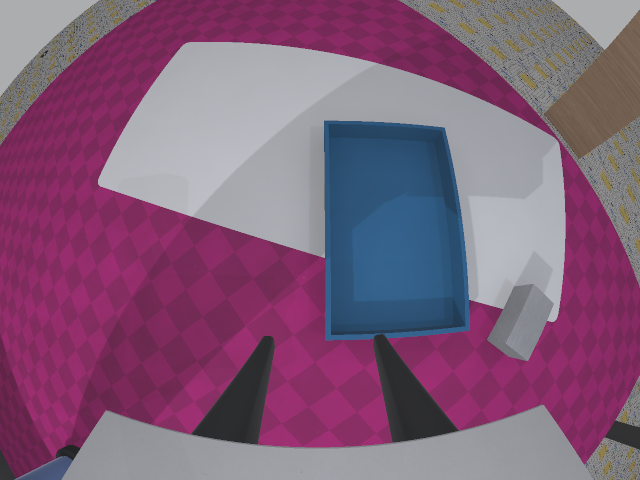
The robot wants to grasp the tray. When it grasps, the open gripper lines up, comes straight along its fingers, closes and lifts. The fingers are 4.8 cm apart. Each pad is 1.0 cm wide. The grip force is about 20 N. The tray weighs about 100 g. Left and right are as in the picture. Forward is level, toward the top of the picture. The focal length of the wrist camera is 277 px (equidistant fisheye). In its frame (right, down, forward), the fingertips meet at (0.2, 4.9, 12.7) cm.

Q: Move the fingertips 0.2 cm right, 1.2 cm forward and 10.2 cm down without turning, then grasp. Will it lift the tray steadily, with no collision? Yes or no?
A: No
